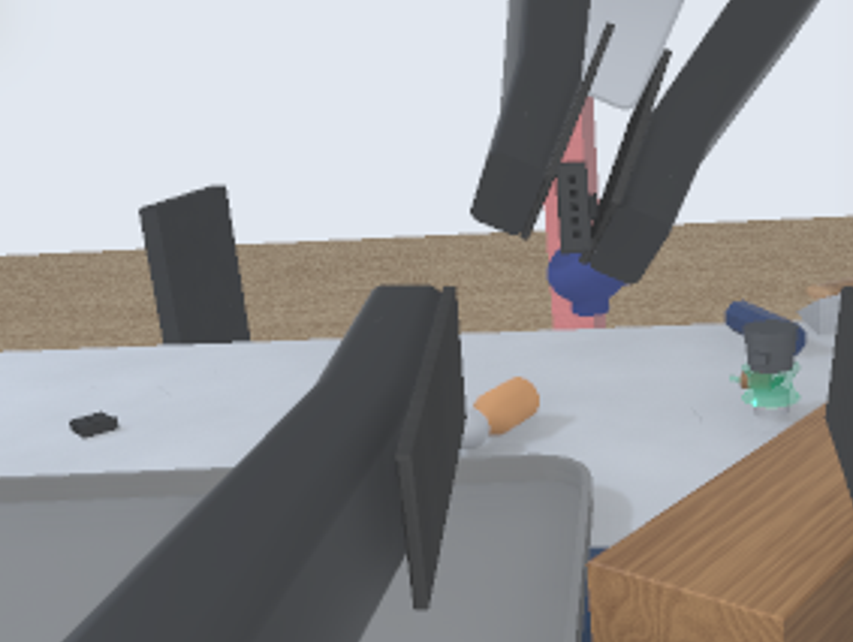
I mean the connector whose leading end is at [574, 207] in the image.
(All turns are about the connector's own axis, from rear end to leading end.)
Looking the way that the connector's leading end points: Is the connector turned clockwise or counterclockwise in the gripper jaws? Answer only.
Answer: Clockwise

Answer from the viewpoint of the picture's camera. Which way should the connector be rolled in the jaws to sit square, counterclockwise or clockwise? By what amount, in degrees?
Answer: Clockwise, 26 deg
